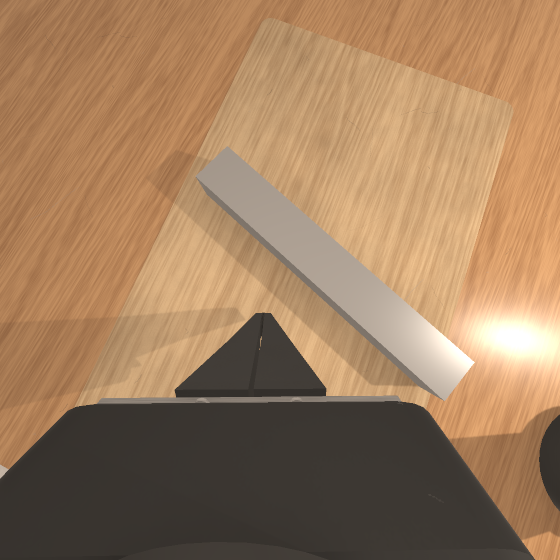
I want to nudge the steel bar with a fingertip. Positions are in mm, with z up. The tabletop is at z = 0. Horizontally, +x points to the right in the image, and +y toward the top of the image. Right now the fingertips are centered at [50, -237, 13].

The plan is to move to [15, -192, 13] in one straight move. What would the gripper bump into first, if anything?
Nothing

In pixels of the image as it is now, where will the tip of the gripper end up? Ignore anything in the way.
[218, 259]
